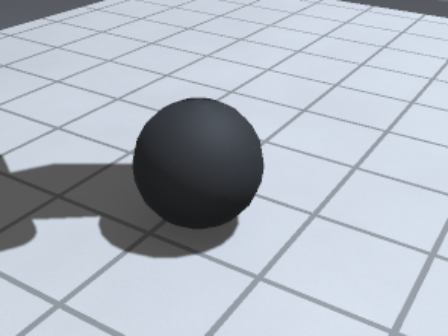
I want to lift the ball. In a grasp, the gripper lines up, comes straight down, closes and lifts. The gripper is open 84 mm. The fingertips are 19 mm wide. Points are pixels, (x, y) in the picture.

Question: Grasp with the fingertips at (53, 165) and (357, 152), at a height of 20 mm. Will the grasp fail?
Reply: No.
